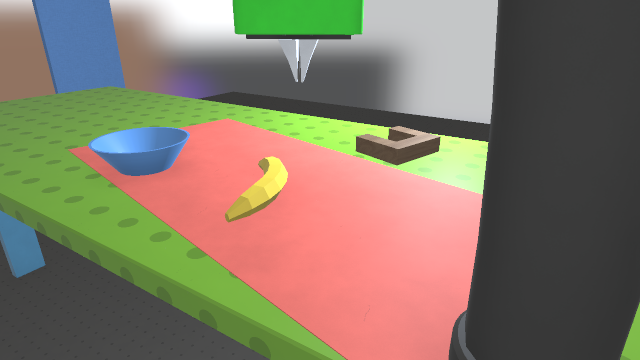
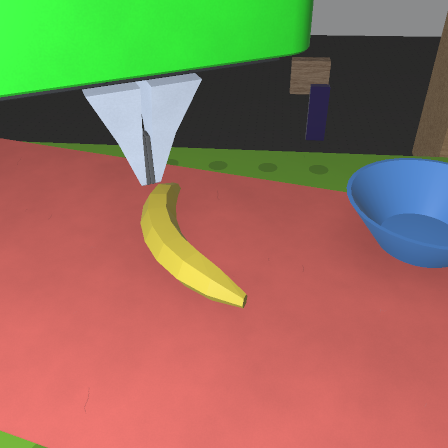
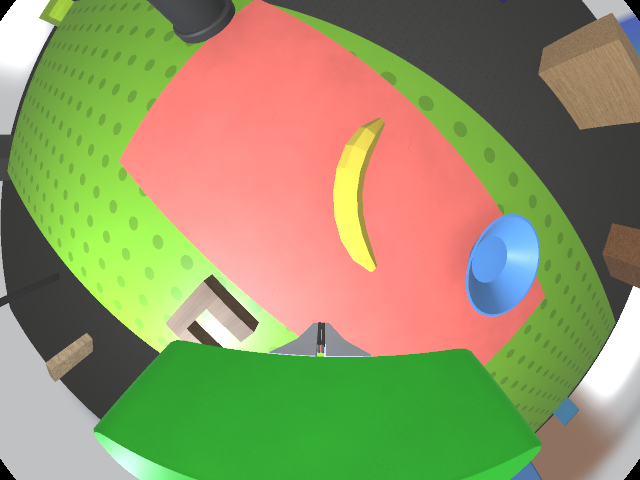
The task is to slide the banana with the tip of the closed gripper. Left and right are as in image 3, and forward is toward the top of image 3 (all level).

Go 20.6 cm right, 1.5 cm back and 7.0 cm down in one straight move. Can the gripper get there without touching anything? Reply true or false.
true
